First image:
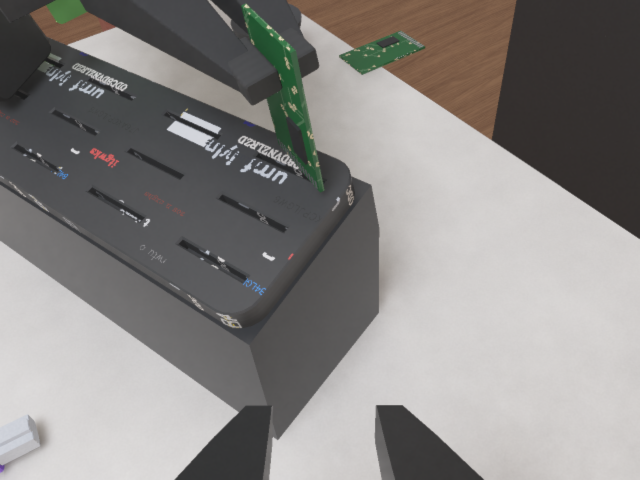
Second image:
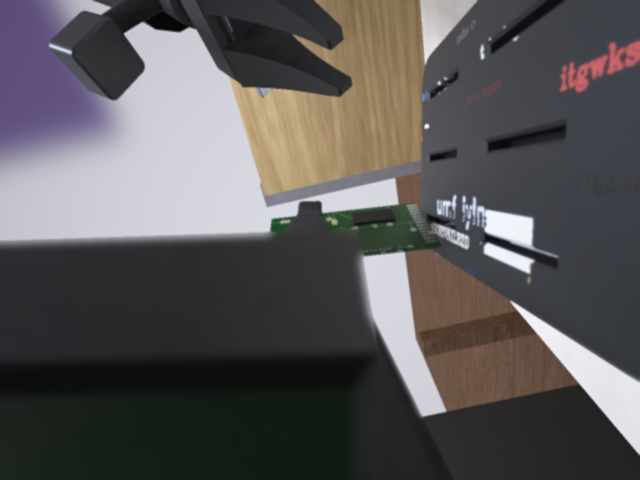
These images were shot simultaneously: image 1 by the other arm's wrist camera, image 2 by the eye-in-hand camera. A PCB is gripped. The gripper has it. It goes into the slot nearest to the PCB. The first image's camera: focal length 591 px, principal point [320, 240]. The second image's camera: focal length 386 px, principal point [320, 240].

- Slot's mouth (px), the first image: [288, 167]
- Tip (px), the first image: [300, 166]
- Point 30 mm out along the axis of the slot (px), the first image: [265, 102]
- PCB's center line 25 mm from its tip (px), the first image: [286, 108]
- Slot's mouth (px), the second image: [439, 222]
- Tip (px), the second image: [427, 223]
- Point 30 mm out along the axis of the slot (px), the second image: [344, 225]
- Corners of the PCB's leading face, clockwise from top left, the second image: [416, 202], [440, 243], [440, 248], [416, 206]
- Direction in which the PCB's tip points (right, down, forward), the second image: [0.99, -0.11, -0.02]
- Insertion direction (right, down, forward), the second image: [1.00, -0.03, -0.01]
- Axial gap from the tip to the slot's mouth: 2.3 mm
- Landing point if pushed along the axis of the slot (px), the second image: [434, 222]
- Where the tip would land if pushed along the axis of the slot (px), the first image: [302, 171]
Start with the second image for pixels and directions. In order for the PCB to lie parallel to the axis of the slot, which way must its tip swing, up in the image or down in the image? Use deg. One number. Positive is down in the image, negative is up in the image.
4
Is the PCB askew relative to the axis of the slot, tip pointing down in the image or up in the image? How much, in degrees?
4° up
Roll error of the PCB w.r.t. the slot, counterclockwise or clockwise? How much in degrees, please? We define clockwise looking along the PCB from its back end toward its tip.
23° clockwise
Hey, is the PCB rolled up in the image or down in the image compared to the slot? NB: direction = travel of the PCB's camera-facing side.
Down
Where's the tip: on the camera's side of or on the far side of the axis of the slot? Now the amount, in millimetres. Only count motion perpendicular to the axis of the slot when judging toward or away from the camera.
5.2 mm to the far side
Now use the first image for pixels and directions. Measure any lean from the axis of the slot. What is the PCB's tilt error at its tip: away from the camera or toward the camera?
The tip is off by 3° toward the camera.
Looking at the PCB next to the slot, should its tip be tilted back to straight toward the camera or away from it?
Its tip should be tilted back away from the camera.
